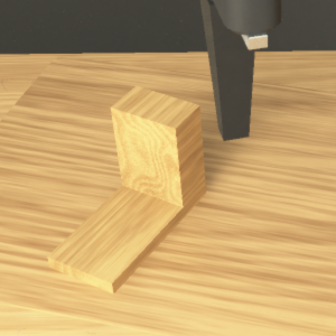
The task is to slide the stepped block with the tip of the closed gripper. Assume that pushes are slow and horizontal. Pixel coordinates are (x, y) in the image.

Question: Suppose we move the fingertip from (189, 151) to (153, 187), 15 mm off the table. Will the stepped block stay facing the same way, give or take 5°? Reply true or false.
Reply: true
